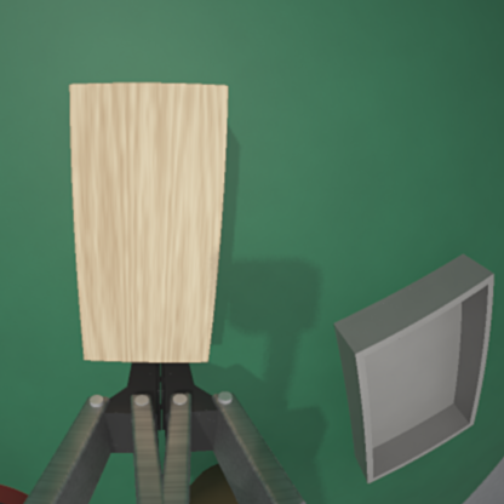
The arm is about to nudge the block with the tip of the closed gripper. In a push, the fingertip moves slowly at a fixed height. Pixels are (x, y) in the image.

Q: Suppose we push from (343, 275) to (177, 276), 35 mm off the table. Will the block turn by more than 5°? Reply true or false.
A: true
